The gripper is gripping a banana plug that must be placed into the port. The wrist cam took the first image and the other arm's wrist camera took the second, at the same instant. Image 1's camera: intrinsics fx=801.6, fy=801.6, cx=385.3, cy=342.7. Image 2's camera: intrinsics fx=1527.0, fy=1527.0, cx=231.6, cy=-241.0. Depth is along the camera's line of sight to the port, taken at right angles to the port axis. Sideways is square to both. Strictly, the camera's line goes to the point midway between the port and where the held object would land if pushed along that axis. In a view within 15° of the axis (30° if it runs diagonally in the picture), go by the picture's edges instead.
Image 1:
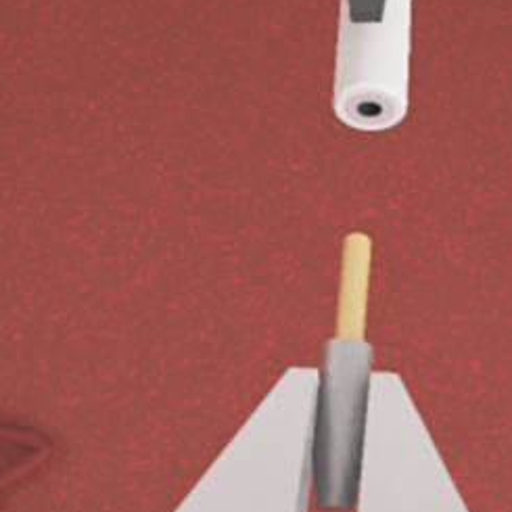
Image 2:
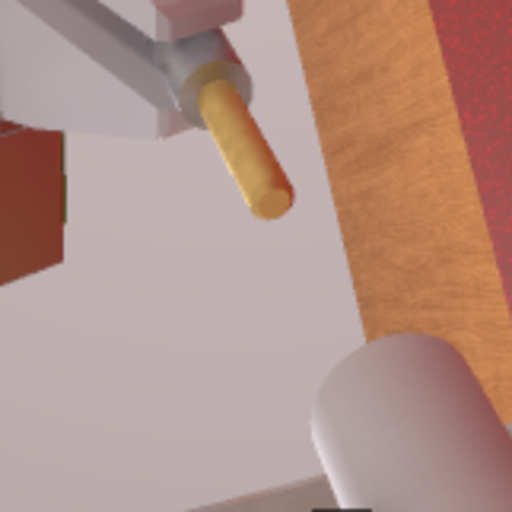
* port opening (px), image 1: (369, 109)
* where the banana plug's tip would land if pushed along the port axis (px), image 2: (368, 400)
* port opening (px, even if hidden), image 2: (391, 403)
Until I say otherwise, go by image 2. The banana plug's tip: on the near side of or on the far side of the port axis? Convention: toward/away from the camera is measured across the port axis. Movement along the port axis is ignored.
near side
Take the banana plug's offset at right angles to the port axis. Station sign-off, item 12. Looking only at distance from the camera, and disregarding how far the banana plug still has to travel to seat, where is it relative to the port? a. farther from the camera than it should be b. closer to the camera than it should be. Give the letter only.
b
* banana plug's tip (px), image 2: (274, 203)
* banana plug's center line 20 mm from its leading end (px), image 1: (347, 361)
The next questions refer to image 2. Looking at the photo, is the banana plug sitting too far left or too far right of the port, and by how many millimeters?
Too far left, 1.4 mm
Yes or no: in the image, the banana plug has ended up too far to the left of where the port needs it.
Yes
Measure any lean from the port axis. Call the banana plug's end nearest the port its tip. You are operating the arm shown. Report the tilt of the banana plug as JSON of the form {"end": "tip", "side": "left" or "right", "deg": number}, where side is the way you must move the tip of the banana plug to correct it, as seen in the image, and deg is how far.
{"end": "tip", "side": "left", "deg": 2}
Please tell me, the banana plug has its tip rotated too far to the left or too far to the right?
Too far to the right.
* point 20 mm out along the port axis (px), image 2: (309, 236)
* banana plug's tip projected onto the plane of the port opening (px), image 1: (365, 102)
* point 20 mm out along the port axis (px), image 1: (363, 217)
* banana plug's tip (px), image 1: (357, 237)
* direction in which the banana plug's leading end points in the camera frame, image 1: [0.06, -0.92, 0.40]
